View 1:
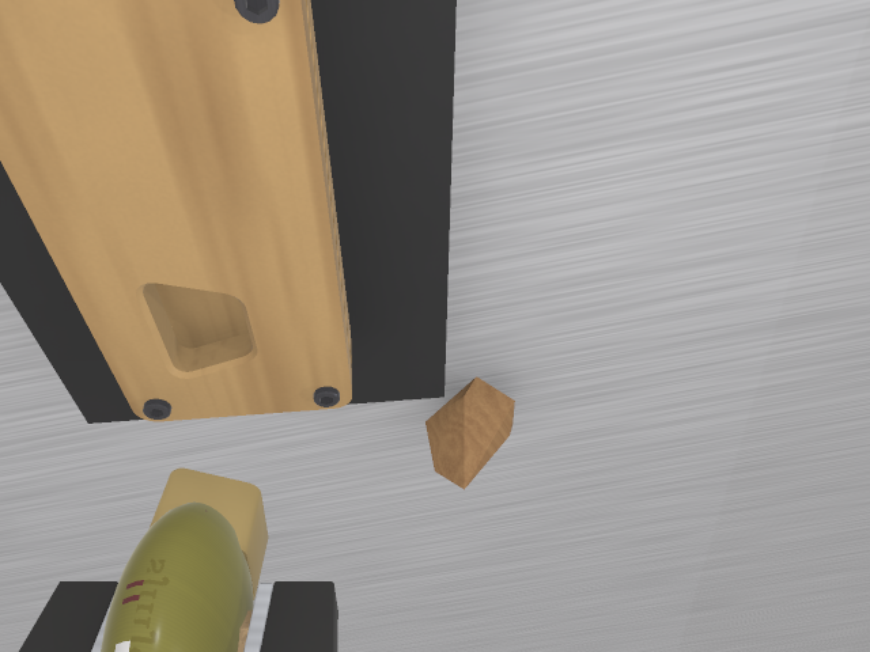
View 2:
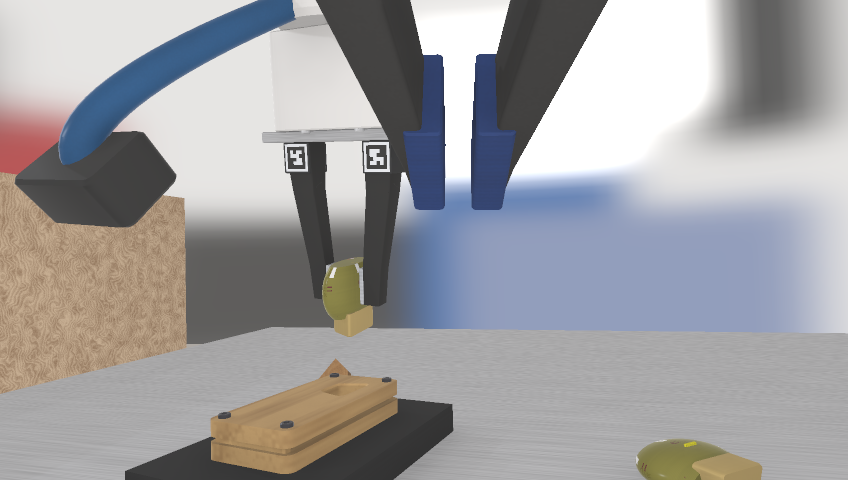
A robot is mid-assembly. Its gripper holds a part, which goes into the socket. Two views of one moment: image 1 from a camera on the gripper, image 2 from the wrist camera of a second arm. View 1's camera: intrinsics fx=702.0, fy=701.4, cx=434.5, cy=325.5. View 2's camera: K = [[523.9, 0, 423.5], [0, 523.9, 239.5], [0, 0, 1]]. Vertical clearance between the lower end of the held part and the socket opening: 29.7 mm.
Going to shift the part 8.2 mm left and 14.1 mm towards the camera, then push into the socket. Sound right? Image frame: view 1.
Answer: Not yet. Swing the part's rear end 8.4° right and 8.3° away from the camera, pivoting on its leading end. Turn it 2.4° counterclockwise, as seen from its rear end. Then make that move, and slide it straight in.
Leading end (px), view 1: (224, 510)
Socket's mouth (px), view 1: (202, 332)
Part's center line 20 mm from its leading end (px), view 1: (193, 613)
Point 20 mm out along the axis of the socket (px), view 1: (188, 417)
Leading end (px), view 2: (352, 329)
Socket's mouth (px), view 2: (342, 388)
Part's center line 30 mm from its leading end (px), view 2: (349, 278)
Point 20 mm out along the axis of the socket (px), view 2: (342, 351)
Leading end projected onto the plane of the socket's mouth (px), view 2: (353, 381)
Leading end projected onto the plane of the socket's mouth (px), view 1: (238, 381)
